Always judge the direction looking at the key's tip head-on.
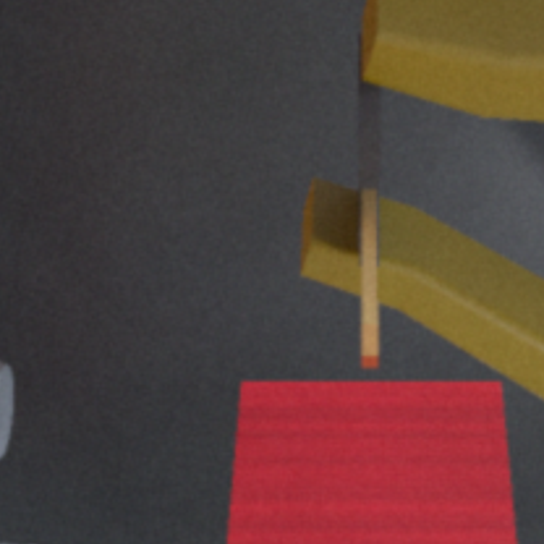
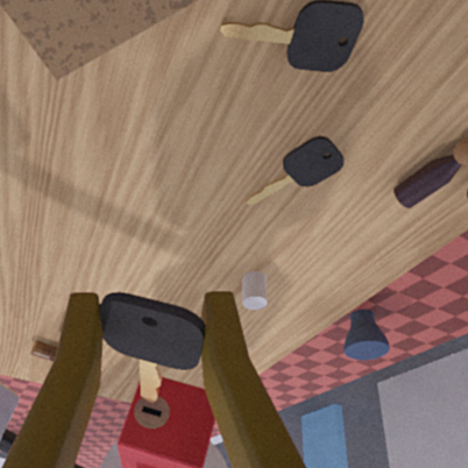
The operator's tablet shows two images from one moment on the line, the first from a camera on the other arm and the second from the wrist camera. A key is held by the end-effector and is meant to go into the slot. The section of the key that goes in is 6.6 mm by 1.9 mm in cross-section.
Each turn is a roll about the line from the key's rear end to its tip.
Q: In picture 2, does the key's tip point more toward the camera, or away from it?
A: away
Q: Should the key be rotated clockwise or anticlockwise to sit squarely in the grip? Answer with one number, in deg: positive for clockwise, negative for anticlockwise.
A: 17.7
